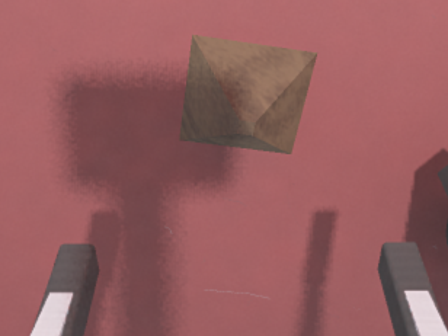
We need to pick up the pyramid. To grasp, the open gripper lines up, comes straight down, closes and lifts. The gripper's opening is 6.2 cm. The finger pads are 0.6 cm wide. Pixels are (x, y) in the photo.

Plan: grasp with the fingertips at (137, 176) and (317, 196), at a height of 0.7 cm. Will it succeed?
No.
